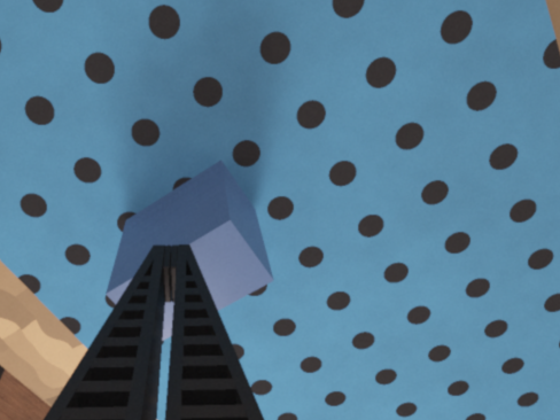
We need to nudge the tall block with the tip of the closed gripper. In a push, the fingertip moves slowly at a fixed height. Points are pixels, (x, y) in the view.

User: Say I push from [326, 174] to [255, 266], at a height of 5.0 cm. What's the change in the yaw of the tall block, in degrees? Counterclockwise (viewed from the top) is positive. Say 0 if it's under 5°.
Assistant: -25

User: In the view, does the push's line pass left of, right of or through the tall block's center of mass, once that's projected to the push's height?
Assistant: Right of it

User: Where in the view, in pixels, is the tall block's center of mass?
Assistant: [189, 246]
